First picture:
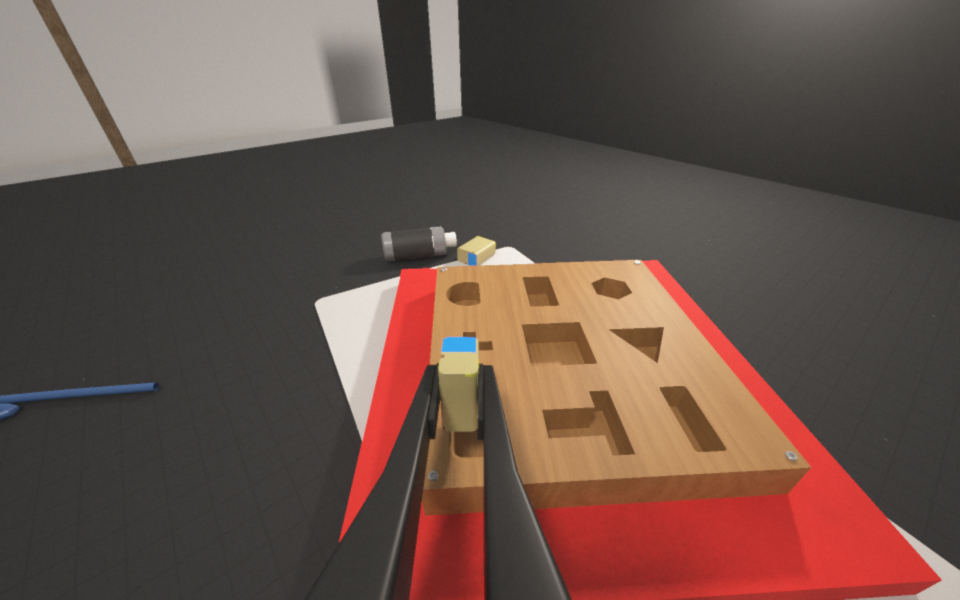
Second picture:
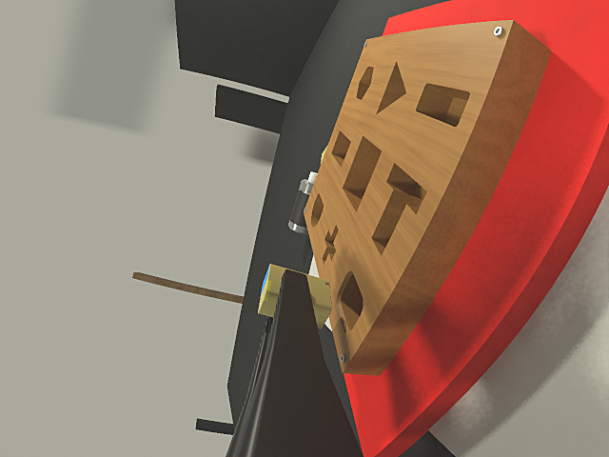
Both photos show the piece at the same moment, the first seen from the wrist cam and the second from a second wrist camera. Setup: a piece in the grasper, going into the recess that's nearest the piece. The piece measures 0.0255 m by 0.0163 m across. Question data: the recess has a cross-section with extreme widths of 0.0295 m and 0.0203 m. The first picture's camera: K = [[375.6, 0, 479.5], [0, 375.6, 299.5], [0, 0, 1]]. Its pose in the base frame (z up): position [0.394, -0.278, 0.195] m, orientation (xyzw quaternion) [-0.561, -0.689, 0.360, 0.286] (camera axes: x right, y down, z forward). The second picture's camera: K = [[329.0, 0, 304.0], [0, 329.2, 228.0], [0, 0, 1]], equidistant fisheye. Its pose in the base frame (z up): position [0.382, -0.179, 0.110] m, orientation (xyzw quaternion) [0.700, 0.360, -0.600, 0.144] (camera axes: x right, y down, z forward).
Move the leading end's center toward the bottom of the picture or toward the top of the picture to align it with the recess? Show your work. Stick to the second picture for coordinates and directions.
Leading end at [325, 304], recess at [348, 301]
Gap along the axis ≈ 11.1 mm
Pushed straight in, it lands at [343, 307]
Its miss has a component of 6.6 px toward the bottom of the picture
Scale that way ≈ 1.85 px/mm
Offset = 6.6 / 1.85 = 3.6 mm
Final answer: Up
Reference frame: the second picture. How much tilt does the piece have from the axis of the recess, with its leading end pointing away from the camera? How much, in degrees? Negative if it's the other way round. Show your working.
If it were straight, the piece would be seen about 70° from end-on
It's seen about 74° from end-on
Its rear end leans 74 - 70 = 4° further from the camera, so its leading end points nearer to the camera
Final answer: -4
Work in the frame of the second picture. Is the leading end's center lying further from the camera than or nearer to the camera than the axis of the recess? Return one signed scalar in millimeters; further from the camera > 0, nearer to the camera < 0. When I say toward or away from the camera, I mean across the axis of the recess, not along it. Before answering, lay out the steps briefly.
The second picture: leading end at [325, 304], recess at [348, 301]
The first picture: leading end at [460, 410], recess at [473, 427]
Let g be the gap along the axis, d the offset away from the second picture's camera, and s the offset downward in the second picture
s ≈ 3.5 mm
In the second picture it looks 12.1 mm out along the axis: 0.91 g + 0.41 d = 12.1
In the first picture it looks -5.8 mm across the axis (right is positive): -0.62 d - 0.78 s = -5.8
Solving: g = 11.1 mm, d = 5.0 mm
Final answer: 5.0
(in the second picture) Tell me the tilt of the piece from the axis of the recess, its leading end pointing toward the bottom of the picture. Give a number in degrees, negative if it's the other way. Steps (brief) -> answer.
Leading end at [325, 304]
30 mm back along its center line: [270, 289]
If it were straight, that would be at [270, 294]
The difference has a component of 4.5 px toward the top of the picture
At about 1.94 px/mm, that's 4.5 / 1.94 = 2.3 mm
Its rear end leans asin(2.3 / 30) = 4° that way, so its leading end points toward the bottom of the picture
Final answer: 4
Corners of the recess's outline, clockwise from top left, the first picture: [453, 404], [491, 402], [497, 453], [452, 455]
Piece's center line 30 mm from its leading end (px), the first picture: [459, 360]
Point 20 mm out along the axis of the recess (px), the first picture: [472, 400]
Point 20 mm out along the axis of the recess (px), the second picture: [313, 295]
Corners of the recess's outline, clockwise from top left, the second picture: [349, 270], [363, 305], [346, 334], [336, 298]
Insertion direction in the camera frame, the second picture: [0.94, 0.23, 0.24]
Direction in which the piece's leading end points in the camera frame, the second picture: [0.94, 0.29, 0.16]
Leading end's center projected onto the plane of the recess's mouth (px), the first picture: [461, 424]
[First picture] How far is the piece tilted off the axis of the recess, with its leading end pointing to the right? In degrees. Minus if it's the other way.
-1
